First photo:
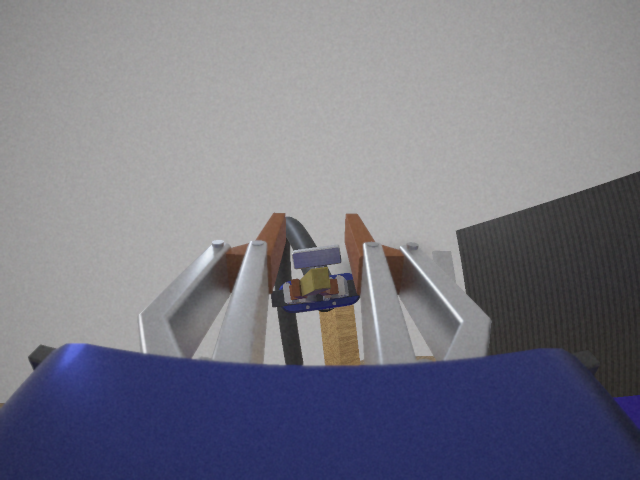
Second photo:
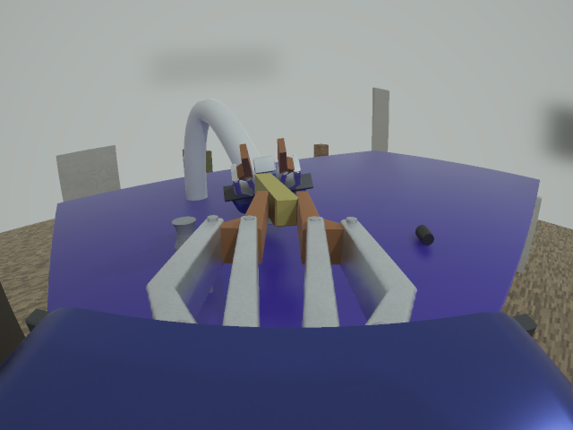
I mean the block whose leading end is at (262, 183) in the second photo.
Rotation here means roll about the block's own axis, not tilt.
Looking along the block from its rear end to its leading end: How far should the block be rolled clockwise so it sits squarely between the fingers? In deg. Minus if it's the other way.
0
